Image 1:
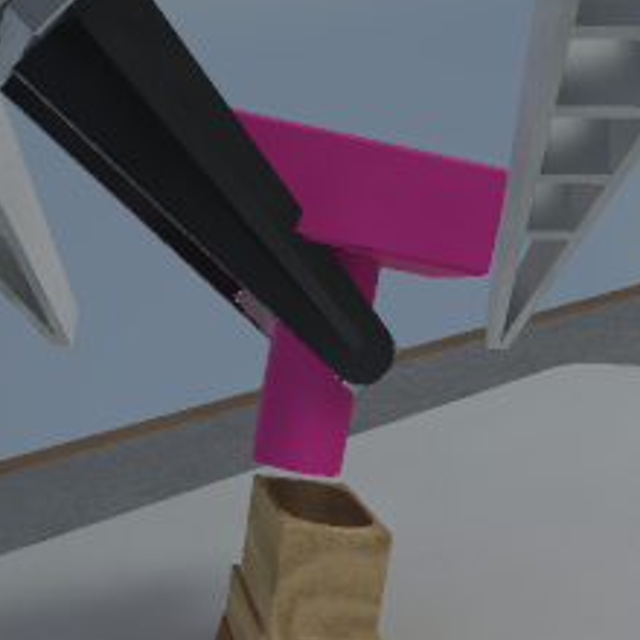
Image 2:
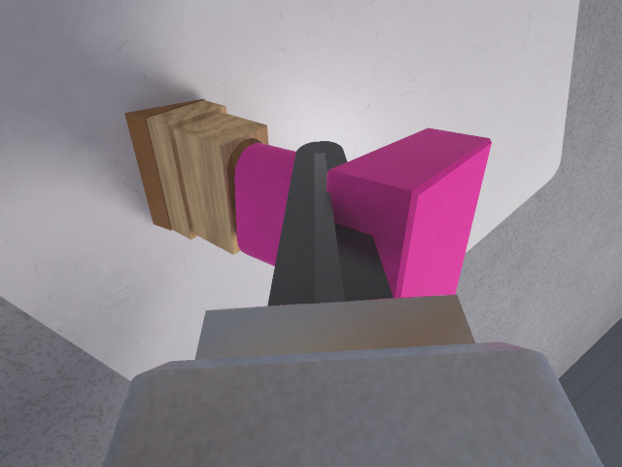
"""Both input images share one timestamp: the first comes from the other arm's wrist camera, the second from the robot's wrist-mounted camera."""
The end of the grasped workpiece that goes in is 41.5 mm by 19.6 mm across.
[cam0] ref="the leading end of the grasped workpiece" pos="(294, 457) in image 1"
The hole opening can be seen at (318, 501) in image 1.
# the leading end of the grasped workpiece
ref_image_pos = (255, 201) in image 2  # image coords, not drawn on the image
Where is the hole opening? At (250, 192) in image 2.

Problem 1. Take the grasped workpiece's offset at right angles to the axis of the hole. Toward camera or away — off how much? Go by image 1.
0.9 mm away from the camera.
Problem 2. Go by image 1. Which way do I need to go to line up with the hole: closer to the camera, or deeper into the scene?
Closer to the camera.
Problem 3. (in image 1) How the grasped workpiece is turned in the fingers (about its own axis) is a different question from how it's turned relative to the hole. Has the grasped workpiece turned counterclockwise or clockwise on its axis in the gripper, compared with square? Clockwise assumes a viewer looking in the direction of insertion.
Clockwise
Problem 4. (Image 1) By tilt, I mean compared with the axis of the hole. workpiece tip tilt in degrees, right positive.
-2.2
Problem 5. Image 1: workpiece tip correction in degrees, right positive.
2.2
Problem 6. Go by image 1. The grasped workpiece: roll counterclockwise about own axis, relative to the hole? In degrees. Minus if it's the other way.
-8.1
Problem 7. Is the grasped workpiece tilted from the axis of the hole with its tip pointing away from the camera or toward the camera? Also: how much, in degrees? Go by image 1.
2.8° toward
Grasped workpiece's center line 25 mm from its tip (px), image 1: (314, 349)
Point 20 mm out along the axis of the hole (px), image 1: (331, 416)
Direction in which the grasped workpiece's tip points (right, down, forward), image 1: [-0.19, 0.96, 0.19]
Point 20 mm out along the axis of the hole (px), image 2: (290, 209)
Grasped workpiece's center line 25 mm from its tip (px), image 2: (313, 220)
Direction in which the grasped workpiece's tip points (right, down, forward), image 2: [-0.81, -0.29, 0.51]
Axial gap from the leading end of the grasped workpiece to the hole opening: 9.1 mm
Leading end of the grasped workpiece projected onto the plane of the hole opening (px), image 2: (237, 193)
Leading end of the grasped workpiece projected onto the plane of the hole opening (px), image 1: (288, 496)
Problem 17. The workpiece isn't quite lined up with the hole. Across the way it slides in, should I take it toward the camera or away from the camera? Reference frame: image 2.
away
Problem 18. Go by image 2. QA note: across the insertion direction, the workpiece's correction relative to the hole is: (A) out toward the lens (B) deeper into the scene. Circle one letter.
B
